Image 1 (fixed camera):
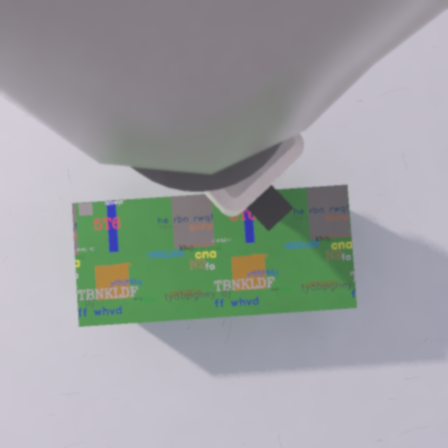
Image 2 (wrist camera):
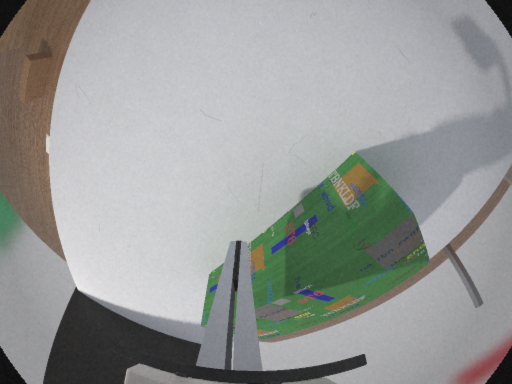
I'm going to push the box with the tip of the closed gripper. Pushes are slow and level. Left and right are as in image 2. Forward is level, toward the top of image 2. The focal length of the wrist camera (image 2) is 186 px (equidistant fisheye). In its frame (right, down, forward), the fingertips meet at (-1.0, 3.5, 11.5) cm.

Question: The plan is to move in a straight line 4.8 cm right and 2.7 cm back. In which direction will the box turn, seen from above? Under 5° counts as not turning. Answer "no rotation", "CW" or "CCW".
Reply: CW

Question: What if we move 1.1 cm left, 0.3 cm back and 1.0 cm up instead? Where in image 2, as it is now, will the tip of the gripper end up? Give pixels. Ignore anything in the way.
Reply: (221, 261)

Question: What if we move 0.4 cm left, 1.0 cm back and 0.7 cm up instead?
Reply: (234, 265)
